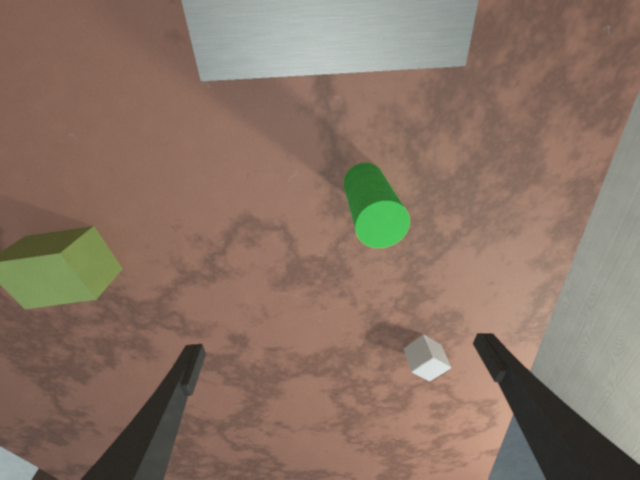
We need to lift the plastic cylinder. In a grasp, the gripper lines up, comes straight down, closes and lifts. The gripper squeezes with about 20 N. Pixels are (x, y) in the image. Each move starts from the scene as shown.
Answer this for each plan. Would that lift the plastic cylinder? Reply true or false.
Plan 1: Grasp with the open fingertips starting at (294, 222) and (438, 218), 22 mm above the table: false
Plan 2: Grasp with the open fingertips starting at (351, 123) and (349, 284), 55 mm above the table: false
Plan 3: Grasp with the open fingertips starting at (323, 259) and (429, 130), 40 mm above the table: true
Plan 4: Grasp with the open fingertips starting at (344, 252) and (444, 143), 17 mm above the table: false
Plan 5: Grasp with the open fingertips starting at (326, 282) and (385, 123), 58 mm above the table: false
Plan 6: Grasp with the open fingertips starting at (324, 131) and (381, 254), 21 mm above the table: true
